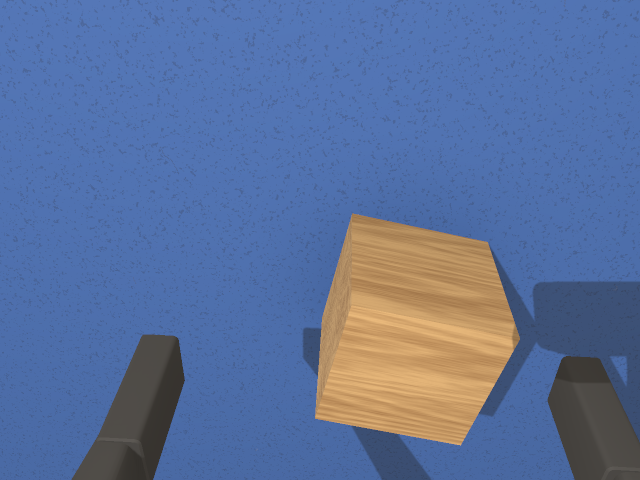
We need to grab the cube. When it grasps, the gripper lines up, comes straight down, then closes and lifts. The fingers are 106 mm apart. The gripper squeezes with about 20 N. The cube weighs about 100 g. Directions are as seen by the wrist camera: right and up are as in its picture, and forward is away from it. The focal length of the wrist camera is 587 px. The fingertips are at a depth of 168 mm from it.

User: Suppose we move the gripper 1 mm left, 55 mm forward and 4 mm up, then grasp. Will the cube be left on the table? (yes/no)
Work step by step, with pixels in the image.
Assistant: Open fingertips: (213, 320) and (492, 334)
Their height above the table: 31 mm
Way in: clear.
The fingers overlap it by 25 mm from their tips.
Width at the pads: 56 mm
Once gripped, the pads press on it head-on.
Weight: about 100 g
Center of mass: (405, 326), 1 mm horizontally from the middle of where it's gripped
The pads can hold that.
Answer: no

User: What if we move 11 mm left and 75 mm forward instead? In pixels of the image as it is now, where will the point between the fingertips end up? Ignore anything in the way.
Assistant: (324, 329)

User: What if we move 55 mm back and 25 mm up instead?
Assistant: (391, 302)

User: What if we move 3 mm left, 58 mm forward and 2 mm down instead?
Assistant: (346, 342)
